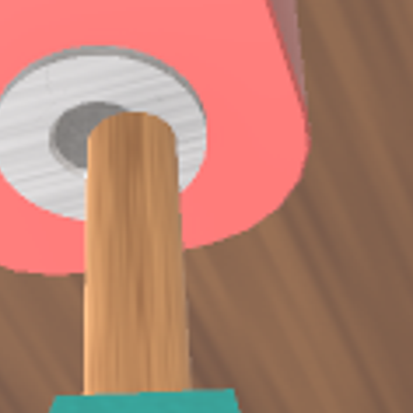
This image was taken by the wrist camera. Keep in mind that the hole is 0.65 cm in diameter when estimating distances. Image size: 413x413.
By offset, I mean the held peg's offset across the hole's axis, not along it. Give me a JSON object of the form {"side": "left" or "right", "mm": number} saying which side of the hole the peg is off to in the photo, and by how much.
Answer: {"side": "right", "mm": 2.3}

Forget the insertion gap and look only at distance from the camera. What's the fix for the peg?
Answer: Move it away from the camera.

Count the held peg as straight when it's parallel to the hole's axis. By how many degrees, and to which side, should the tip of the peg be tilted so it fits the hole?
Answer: 3° to the right

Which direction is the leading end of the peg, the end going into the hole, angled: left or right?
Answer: left
